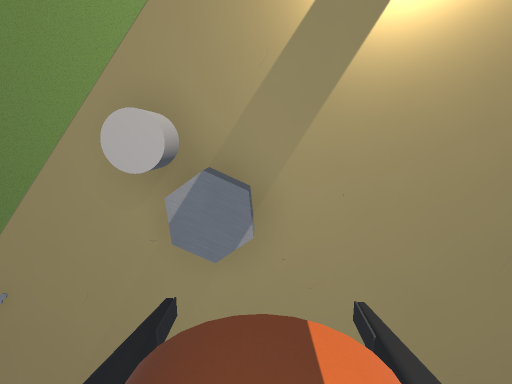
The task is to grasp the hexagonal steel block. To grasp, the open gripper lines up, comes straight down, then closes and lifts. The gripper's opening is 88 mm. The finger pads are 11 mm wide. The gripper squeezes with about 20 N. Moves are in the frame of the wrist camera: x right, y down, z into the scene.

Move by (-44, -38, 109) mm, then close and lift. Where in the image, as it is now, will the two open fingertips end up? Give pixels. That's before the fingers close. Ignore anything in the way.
(163, 214) and (260, 215)

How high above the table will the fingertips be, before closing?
14 mm

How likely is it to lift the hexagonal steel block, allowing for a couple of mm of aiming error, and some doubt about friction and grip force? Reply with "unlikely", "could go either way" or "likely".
likely
